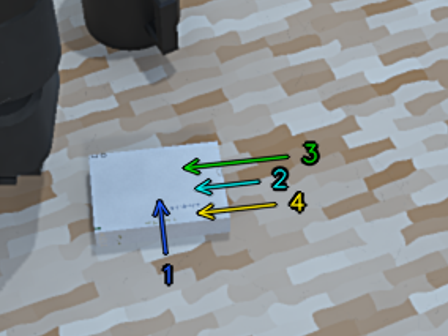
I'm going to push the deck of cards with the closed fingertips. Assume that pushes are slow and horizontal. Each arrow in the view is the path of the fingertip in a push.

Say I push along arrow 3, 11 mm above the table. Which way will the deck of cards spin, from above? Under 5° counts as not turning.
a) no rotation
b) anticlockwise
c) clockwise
b
